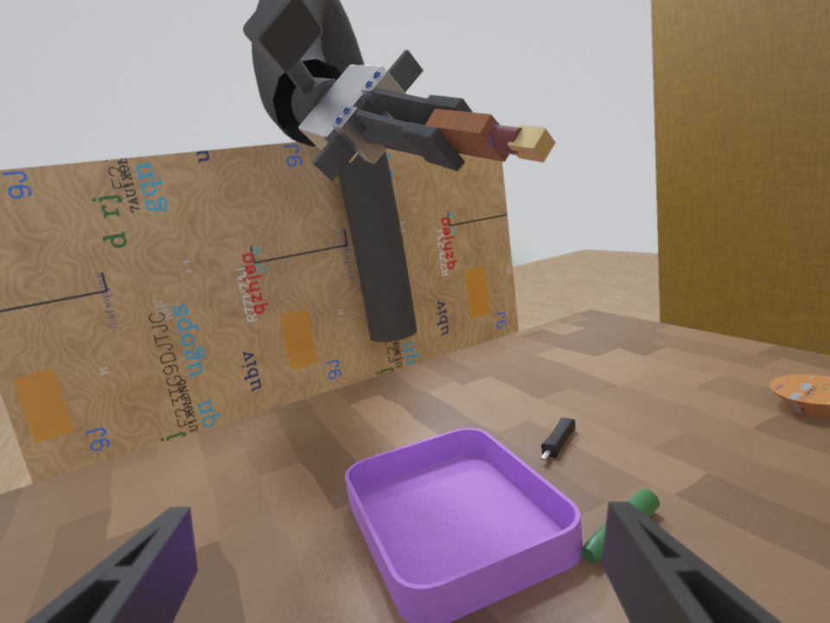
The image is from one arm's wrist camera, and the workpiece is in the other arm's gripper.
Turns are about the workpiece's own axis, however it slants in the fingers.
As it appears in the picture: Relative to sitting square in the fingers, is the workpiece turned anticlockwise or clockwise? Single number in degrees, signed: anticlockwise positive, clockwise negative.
6
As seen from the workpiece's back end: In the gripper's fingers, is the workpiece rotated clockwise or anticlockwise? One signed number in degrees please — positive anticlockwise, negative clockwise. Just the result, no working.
-6
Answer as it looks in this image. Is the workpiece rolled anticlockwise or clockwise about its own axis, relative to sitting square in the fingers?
anticlockwise
